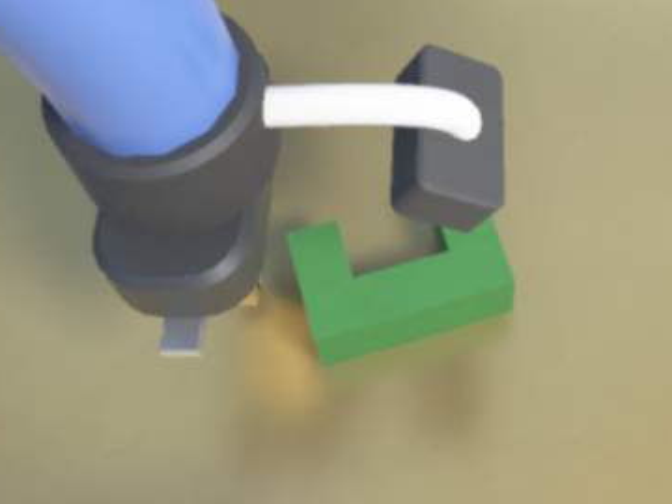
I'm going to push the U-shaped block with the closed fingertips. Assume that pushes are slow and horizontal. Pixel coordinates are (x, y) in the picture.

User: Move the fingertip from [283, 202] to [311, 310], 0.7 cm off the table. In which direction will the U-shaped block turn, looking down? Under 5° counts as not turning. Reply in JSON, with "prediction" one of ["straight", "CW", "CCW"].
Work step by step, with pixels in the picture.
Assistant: In the picture, it goes mostly down.
The center of mass is at [404, 282]. Projected to the push's height, it's at [405, 290].
The push's line passes left of the center of mass.
Pushing down, left of the center of mass, turns it counterclockwise.
Answer: {"prediction": "CCW"}
